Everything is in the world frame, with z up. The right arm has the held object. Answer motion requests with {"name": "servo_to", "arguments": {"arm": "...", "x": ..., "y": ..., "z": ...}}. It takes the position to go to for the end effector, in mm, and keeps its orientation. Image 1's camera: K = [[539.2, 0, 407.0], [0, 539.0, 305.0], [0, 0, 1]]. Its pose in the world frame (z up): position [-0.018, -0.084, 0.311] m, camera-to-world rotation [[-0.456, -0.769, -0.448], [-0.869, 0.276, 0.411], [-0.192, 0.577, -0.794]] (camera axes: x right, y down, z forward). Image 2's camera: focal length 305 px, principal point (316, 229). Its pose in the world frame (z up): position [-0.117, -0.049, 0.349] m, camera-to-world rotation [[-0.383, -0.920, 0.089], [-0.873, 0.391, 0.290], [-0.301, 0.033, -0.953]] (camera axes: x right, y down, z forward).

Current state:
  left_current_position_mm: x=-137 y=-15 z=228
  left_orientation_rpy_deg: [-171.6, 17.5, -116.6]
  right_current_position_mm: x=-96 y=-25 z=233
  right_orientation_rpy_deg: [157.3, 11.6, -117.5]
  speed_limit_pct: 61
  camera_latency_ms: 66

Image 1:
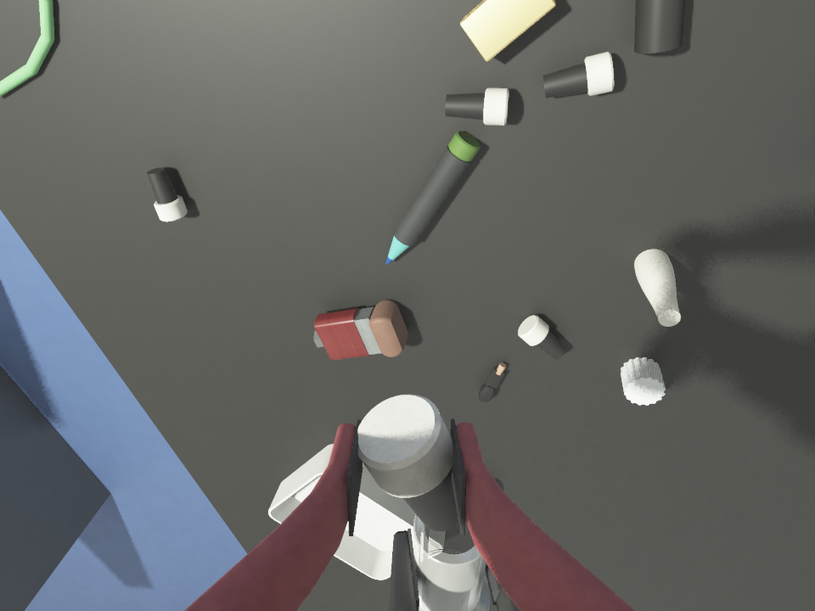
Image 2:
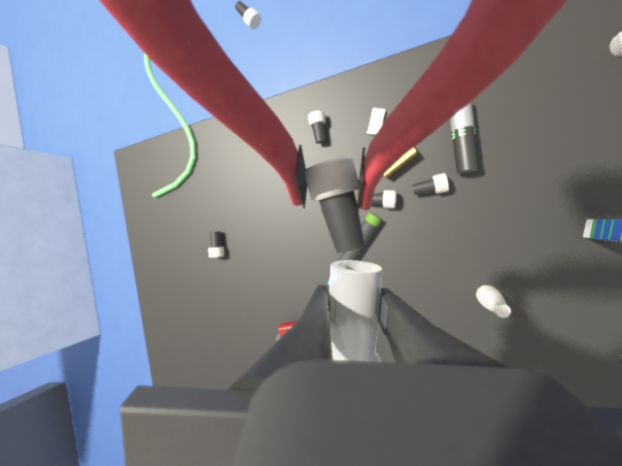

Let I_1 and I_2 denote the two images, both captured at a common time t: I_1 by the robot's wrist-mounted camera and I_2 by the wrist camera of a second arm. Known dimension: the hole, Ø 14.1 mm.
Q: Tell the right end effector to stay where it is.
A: {"name": "servo_to", "arguments": {"arm": "right", "x": -96, "y": -25, "z": 233}}
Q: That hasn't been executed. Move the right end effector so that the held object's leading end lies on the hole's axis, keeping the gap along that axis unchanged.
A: {"name": "servo_to", "arguments": {"arm": "right", "x": -97, "y": -28, "z": 234}}
